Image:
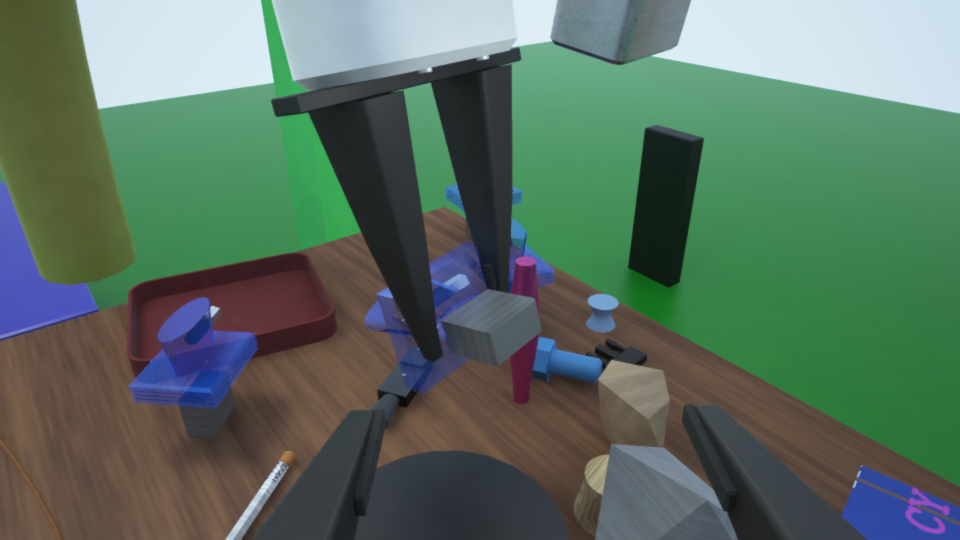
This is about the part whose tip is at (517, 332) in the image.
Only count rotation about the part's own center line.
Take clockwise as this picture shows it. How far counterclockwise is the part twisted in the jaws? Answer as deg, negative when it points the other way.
4
